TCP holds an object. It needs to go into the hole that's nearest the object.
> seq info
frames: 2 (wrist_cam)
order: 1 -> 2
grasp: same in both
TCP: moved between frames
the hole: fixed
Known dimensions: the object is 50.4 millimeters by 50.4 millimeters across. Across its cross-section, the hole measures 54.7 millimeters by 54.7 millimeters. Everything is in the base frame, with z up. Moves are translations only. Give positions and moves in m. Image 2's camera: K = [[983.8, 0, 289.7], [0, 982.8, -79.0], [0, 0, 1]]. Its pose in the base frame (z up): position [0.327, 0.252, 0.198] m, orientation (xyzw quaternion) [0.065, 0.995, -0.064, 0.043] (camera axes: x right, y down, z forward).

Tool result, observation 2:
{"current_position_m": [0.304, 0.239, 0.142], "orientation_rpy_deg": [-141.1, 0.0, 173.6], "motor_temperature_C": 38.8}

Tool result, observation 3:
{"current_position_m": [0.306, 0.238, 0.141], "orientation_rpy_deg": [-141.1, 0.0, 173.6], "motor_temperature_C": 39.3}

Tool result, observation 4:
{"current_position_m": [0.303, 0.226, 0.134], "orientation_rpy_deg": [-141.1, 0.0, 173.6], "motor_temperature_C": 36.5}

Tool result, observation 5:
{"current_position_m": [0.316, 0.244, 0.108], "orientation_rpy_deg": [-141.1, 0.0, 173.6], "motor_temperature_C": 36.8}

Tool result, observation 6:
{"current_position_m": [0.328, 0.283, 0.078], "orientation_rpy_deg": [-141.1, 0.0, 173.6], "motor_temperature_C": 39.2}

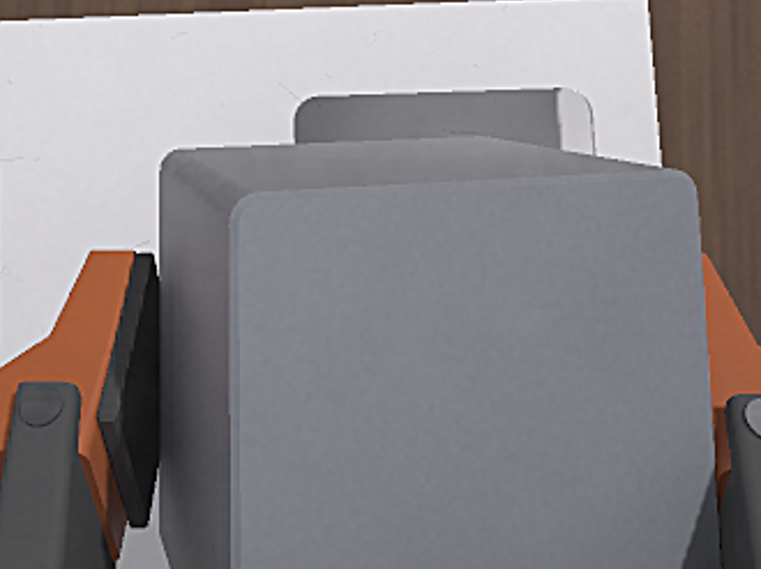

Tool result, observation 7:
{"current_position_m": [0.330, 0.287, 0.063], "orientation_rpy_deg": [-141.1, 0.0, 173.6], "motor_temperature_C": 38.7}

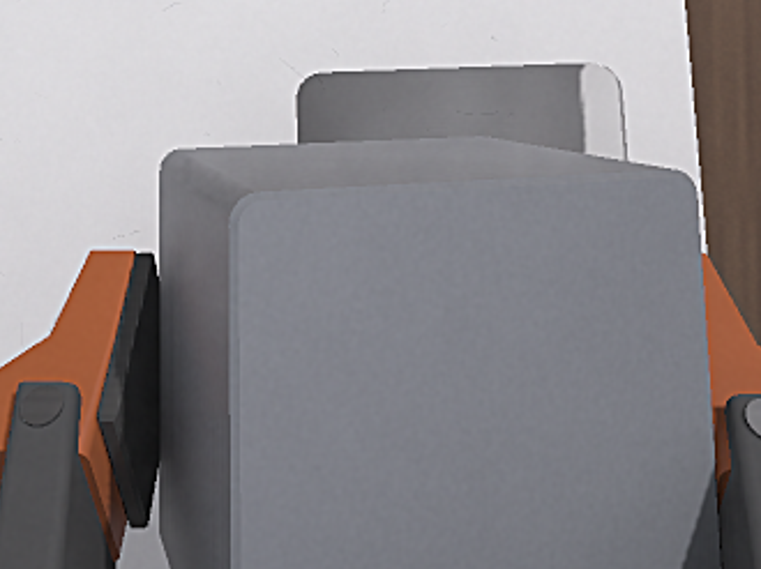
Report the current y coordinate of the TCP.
0.287 m
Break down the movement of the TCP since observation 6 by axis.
[0.002, 0.004, -0.015]
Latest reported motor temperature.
38.7 C
